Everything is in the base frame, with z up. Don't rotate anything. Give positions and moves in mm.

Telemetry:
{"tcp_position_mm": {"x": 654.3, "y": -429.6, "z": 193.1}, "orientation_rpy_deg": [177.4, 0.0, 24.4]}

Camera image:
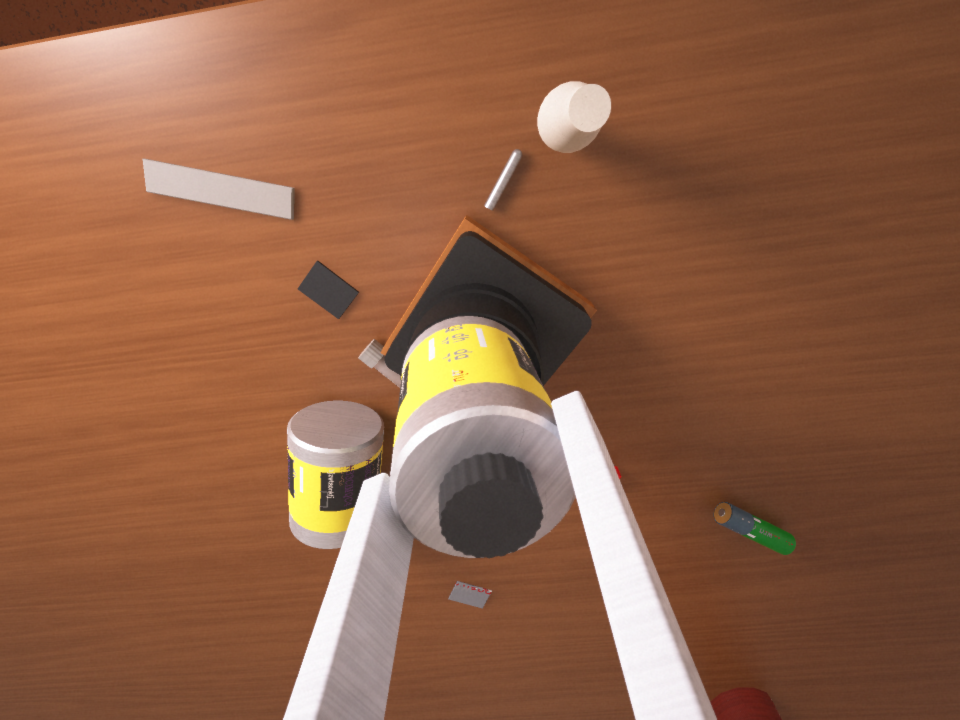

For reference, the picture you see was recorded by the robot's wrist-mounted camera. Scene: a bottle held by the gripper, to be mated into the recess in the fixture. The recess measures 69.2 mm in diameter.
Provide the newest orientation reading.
[177.4, 0.0, 24.4]

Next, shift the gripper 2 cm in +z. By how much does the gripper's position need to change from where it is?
{"x": 0.0, "y": 0.0, "z": 20.0}

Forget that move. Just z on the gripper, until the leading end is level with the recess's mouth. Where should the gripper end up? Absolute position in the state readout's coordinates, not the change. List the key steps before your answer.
Now at {"x": 654.3, "y": -429.6, "z": 193.1}
Move by {"x": 0.0, "y": 0.0, "z": -4.7}
x: 654.3 + 0.0 = 654.3
y: -429.6 + 0.0 = -429.6
z: 193.1 - 4.7 = 188.4
Answer: {"x": 654.3, "y": -429.6, "z": 188.4}
